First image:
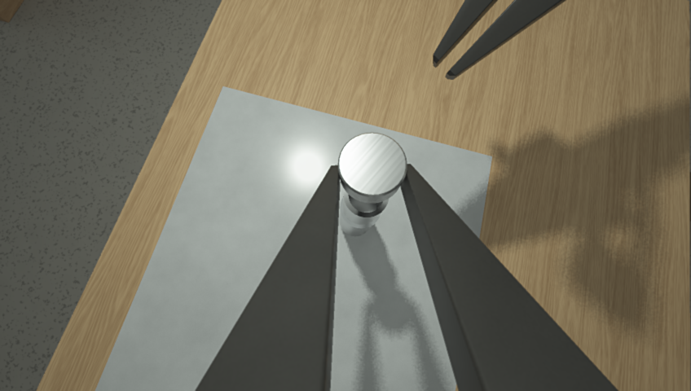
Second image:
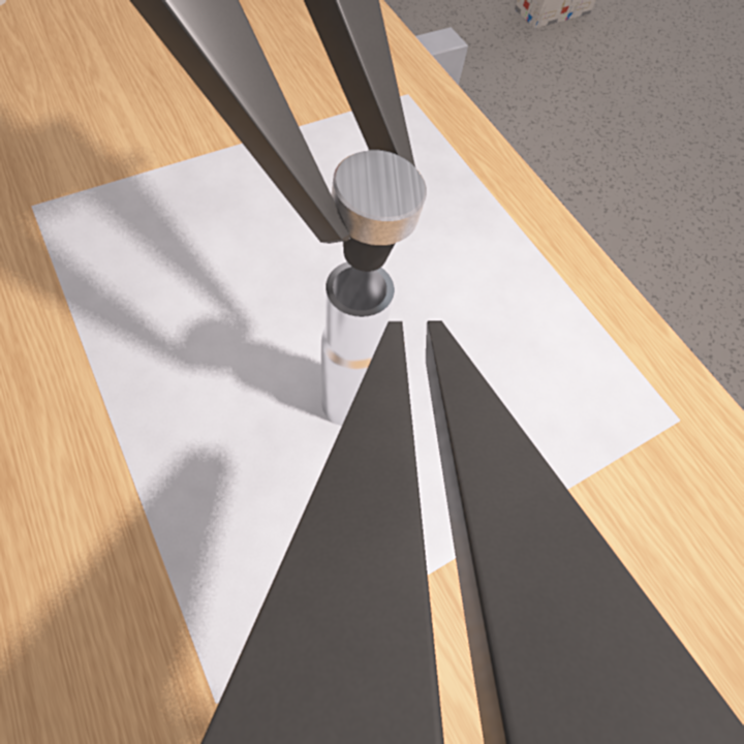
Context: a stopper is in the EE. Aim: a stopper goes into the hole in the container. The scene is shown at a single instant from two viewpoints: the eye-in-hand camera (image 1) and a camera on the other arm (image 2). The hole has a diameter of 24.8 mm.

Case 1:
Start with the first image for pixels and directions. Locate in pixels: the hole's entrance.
[366, 194]
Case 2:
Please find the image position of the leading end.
[368, 186]
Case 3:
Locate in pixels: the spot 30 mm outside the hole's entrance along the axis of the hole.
[371, 183]
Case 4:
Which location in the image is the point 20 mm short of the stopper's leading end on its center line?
[370, 175]
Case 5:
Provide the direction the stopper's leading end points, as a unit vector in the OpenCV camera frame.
[0.02, 0.27, 0.96]
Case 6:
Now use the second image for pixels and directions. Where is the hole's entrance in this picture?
[360, 287]
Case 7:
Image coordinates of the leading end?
[365, 253]
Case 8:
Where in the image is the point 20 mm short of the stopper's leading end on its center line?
[372, 220]
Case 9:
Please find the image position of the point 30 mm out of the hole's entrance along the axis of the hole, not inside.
[364, 243]
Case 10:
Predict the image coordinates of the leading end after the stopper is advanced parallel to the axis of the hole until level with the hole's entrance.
[361, 286]
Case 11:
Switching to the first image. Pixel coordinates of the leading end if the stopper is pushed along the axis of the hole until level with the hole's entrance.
[364, 195]
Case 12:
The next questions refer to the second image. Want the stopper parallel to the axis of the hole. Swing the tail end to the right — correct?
no
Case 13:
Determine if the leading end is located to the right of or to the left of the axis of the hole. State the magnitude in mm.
0.6 mm right
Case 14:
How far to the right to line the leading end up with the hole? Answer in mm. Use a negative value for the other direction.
-0.6
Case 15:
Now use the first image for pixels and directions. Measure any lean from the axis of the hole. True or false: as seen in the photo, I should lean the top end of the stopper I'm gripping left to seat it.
False
